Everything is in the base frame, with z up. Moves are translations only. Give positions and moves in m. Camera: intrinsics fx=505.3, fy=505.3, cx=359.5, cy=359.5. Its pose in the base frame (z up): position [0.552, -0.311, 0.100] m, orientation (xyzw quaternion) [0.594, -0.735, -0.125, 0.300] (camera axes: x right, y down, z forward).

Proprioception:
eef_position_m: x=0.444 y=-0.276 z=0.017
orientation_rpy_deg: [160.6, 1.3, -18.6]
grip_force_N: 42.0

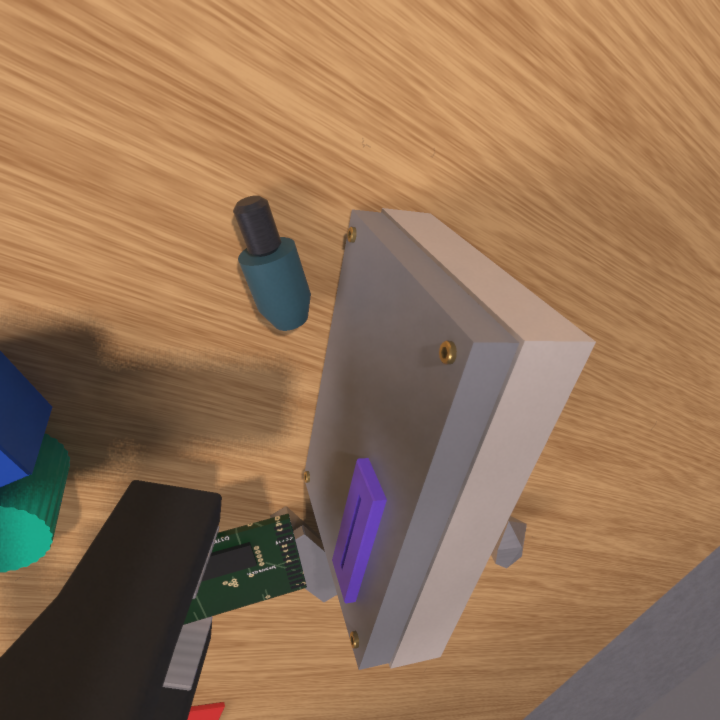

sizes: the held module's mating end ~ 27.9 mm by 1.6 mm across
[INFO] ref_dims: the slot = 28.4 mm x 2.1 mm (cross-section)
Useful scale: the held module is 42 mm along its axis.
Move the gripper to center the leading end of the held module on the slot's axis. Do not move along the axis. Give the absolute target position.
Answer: x=0.442 y=-0.275 z=0.012
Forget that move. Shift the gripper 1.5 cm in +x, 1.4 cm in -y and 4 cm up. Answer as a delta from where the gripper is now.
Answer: x=0.015 y=-0.014 z=0.040
